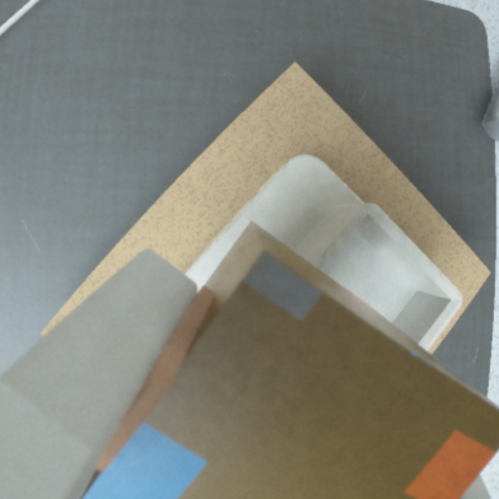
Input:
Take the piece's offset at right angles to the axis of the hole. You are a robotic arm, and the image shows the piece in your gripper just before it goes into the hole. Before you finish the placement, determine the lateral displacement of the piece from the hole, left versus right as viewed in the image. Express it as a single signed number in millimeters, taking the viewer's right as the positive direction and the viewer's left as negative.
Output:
-35 mm
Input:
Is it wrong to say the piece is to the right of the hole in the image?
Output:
Yes
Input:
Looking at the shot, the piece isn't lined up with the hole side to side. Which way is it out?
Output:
Left
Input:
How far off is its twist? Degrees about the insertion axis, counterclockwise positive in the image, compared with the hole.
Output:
+6.7
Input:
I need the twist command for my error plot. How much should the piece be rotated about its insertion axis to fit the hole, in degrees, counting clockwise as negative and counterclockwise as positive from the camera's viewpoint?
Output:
-6.7°
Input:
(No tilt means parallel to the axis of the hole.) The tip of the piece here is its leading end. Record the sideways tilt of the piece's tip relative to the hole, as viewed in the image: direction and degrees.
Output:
Right, 9.4°
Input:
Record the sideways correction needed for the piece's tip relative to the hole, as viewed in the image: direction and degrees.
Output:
Left, 9.4°
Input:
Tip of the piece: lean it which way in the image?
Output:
Left
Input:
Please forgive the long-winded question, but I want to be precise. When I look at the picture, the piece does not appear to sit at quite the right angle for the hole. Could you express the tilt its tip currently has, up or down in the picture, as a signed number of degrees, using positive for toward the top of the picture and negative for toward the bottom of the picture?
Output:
+1.9°
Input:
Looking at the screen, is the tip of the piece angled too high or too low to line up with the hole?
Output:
Too high
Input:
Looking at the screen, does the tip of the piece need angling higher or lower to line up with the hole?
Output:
Lower
